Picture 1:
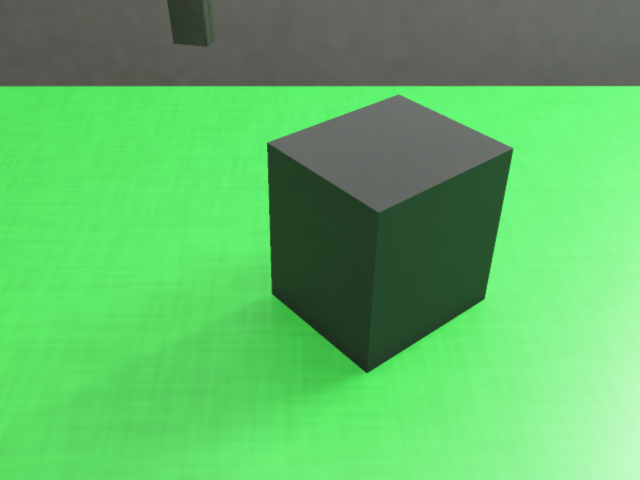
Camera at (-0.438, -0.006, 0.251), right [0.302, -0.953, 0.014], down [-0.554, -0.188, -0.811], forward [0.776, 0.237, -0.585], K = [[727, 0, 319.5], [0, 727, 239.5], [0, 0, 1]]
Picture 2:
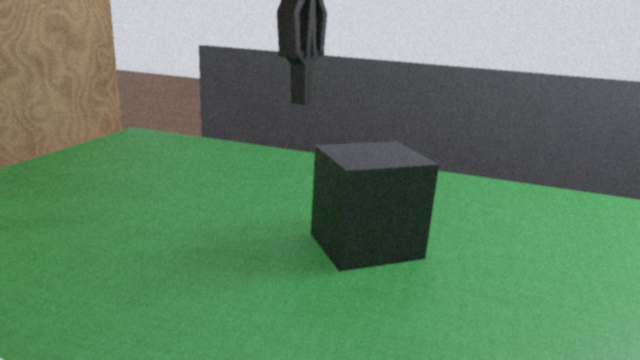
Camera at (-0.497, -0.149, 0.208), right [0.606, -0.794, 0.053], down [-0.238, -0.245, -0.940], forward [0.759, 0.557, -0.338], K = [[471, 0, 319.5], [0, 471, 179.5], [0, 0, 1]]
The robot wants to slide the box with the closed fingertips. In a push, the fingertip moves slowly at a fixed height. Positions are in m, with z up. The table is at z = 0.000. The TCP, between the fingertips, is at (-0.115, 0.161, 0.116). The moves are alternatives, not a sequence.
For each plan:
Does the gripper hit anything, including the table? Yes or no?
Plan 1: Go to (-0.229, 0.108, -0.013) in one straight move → Yes
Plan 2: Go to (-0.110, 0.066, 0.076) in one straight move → Yes
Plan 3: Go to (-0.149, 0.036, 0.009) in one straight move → Yes
